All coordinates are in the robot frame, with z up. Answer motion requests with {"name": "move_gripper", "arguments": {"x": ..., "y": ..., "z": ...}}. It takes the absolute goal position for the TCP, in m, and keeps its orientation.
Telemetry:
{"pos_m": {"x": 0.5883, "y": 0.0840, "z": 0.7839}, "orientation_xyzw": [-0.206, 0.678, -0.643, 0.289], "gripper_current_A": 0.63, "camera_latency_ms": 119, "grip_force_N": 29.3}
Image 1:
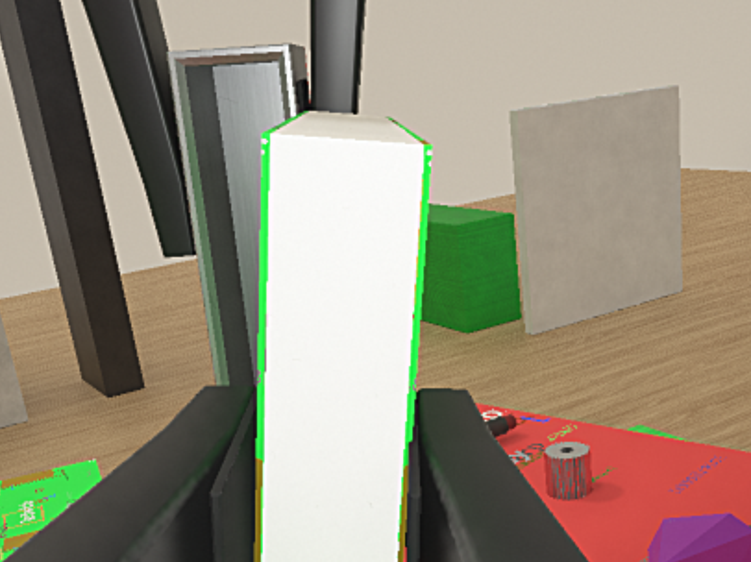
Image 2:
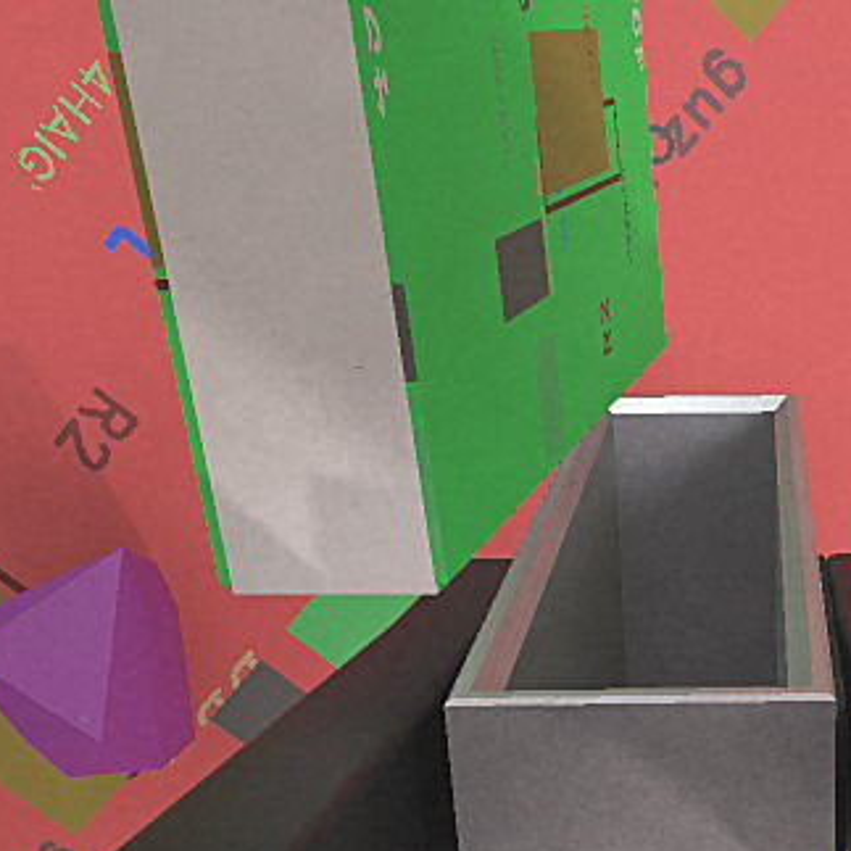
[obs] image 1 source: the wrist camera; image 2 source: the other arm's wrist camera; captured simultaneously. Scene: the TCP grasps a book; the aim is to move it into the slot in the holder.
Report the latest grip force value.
29.3 N
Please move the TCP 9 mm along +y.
{"name": "move_gripper", "arguments": {"x": 0.5883, "y": 0.0930, "z": 0.7839}}
